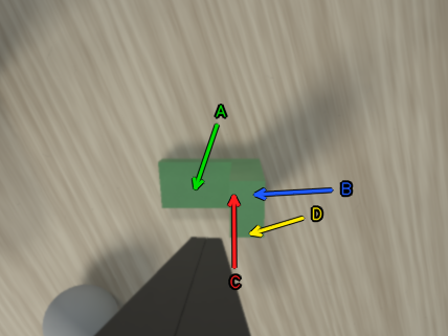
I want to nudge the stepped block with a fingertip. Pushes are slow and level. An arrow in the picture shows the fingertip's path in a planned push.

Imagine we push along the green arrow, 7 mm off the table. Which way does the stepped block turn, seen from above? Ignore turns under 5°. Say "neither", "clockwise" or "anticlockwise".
anticlockwise

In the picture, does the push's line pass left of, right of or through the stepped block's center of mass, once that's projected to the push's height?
Left of it

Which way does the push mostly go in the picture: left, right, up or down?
down
